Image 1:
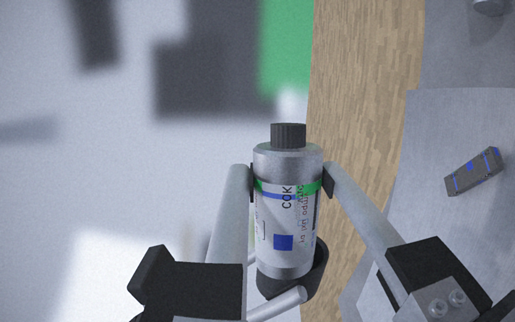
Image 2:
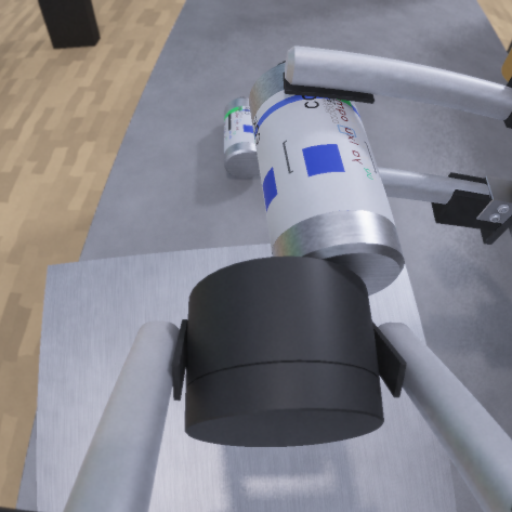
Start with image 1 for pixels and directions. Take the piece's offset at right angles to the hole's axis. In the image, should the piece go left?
No
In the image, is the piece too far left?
Yes
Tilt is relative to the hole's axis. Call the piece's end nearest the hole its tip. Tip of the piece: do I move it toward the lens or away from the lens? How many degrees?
Away from the lens, 3°
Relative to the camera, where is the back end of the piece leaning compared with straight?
Away from the camera
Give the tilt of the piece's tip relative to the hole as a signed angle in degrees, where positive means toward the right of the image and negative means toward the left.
+5°
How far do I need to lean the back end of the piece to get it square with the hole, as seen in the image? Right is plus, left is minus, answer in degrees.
5°
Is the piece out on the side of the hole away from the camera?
No
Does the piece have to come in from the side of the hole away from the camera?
No
